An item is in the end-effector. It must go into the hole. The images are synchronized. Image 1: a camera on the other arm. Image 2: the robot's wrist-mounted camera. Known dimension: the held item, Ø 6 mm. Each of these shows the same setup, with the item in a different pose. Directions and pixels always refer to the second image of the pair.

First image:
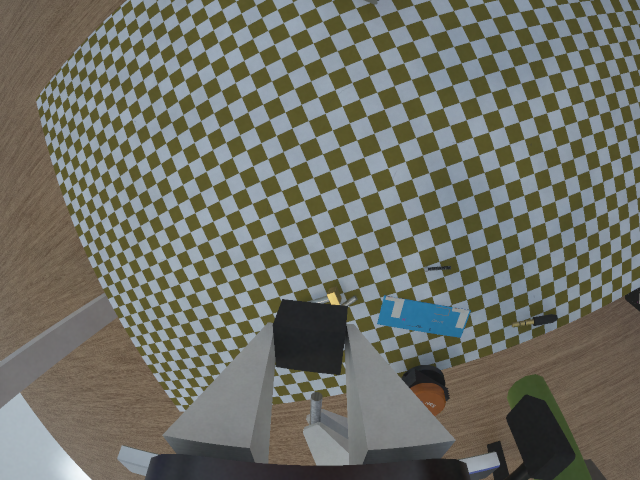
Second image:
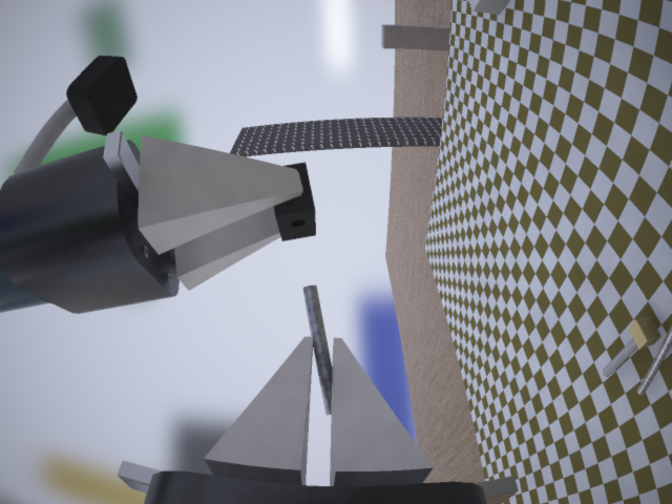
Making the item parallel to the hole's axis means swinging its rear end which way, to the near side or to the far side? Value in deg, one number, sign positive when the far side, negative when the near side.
0
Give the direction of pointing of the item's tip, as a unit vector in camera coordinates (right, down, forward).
[-0.19, -0.92, 0.33]
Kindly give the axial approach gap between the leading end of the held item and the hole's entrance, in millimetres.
29.9

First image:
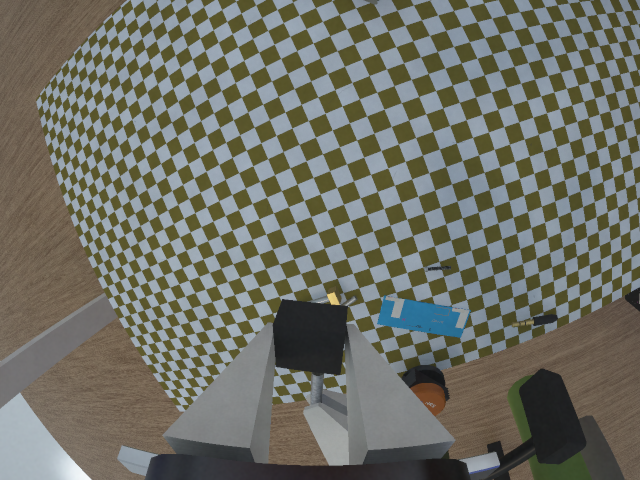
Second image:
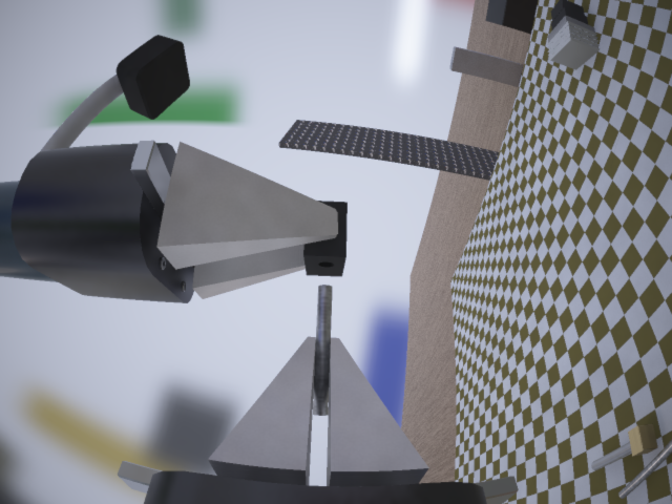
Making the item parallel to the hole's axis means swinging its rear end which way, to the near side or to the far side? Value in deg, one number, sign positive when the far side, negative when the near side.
0
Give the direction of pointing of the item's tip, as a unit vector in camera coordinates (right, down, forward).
[0.03, -0.94, 0.35]
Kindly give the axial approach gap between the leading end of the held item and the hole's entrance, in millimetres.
9.7

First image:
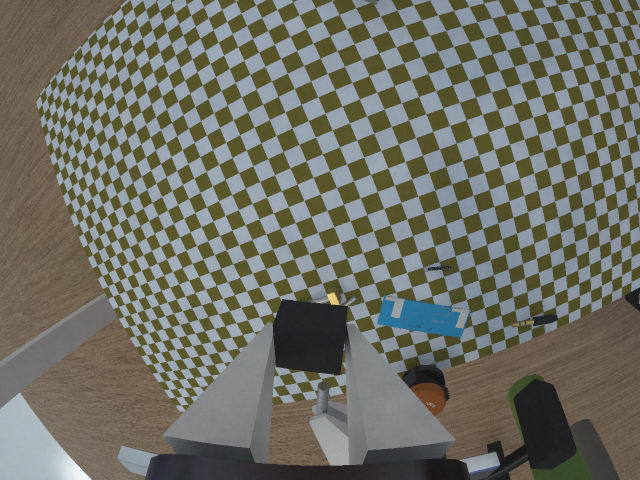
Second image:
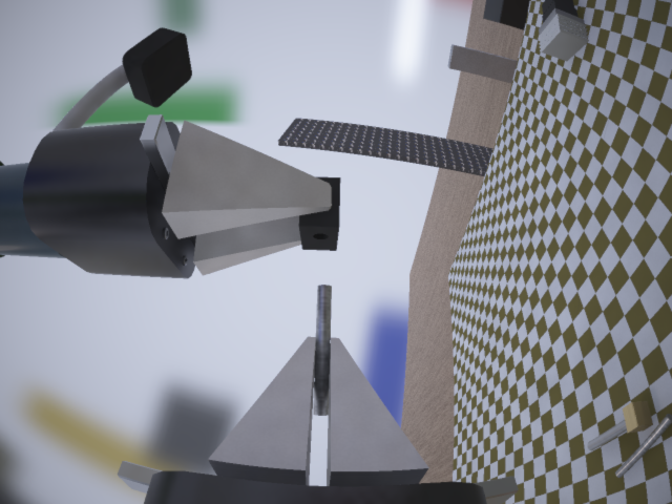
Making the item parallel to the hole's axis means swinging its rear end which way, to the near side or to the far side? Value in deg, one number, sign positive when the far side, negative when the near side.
0
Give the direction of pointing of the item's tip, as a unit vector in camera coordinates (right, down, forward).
[0.02, -0.94, 0.34]
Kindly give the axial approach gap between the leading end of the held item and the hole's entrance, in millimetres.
23.8

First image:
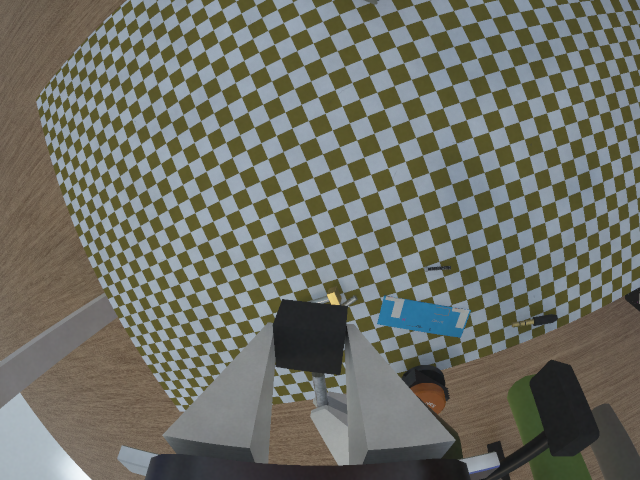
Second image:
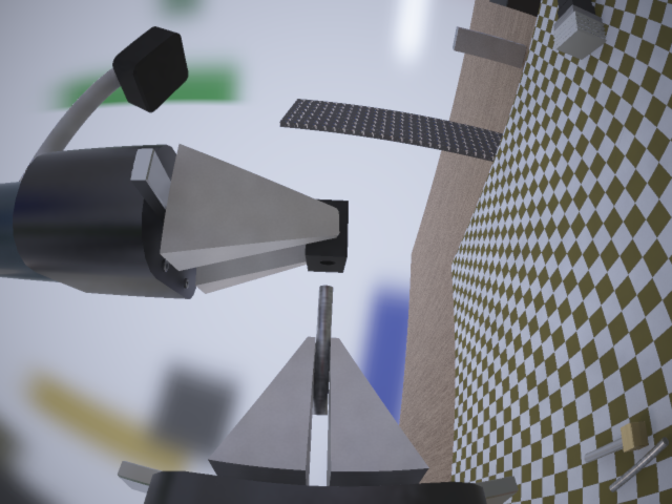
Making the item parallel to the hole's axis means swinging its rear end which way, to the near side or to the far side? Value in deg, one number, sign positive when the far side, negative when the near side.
8
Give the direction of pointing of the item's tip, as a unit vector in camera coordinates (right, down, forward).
[0.04, -0.91, 0.41]
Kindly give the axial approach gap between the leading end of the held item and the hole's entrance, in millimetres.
10.8
